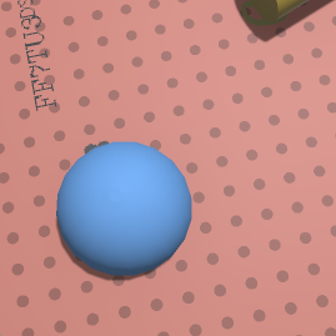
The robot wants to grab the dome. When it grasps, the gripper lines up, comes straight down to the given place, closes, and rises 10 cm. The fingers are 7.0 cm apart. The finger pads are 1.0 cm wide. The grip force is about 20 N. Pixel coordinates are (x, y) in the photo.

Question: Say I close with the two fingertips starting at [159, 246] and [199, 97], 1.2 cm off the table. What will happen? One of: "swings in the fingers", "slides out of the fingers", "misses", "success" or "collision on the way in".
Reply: collision on the way in
